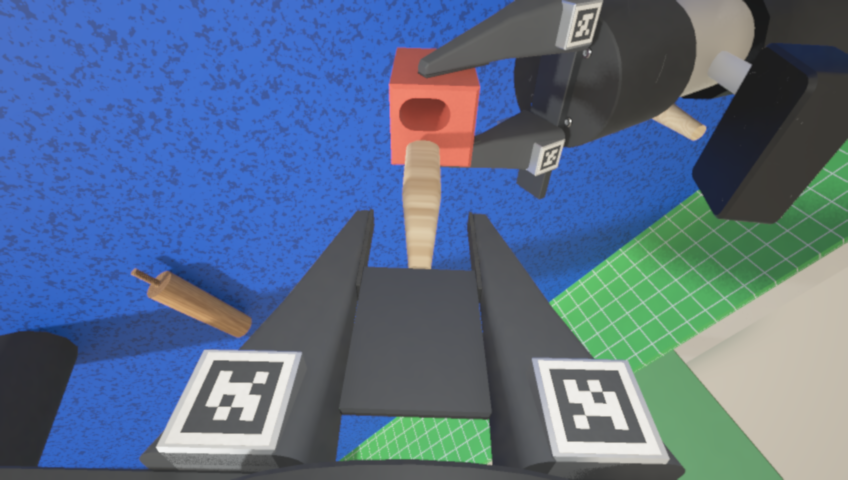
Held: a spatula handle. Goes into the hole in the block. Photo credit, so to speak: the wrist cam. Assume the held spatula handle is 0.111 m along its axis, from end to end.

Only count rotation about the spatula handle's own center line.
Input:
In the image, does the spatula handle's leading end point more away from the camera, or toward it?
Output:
Away
